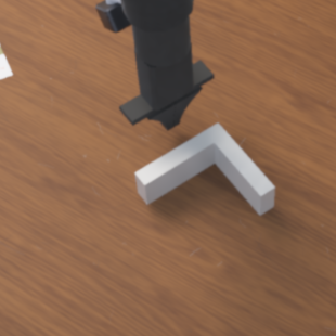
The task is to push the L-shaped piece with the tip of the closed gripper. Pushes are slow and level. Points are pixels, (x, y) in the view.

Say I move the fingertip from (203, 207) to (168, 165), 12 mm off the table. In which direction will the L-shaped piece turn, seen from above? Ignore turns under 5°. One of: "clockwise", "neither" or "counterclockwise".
clockwise
